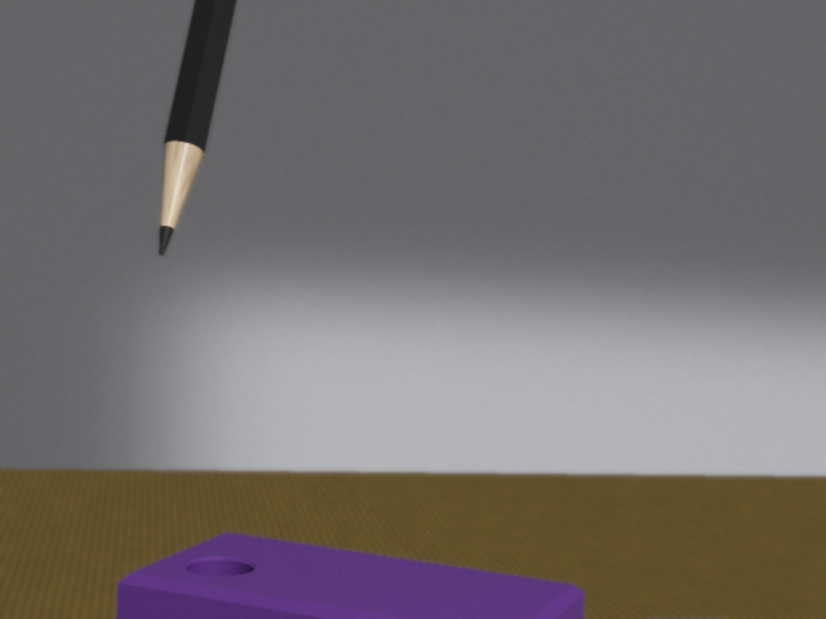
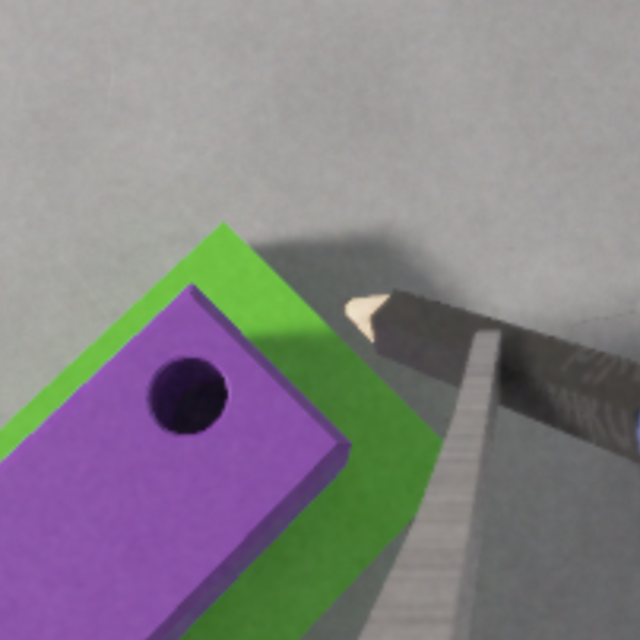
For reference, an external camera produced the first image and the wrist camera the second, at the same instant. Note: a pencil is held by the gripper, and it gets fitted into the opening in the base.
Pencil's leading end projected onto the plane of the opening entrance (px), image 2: [339, 351]
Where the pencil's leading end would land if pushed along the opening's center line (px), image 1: [152, 536]
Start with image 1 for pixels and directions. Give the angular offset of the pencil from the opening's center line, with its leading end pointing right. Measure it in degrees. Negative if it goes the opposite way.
-9.3
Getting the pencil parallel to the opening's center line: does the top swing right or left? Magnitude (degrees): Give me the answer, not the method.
9.3 degrees left
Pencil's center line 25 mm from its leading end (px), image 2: [418, 331]
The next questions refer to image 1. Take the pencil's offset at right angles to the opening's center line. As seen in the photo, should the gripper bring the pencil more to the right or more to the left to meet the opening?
It should bring it more to the right.
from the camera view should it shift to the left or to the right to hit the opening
to the right
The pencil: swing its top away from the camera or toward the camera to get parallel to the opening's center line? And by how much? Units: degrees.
22.4 degrees toward
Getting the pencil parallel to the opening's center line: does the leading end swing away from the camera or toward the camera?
Away
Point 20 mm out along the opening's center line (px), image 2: [177, 382]
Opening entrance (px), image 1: [219, 566]
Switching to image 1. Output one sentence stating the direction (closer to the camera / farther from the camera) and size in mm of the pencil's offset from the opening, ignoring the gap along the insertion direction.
The pencil is 20 mm farther from the camera.
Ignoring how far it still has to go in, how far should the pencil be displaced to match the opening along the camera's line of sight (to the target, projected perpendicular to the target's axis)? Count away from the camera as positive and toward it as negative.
-20 mm
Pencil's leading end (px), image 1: [161, 254]
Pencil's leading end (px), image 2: [342, 304]
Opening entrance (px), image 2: [188, 395]
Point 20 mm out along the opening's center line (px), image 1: [223, 448]
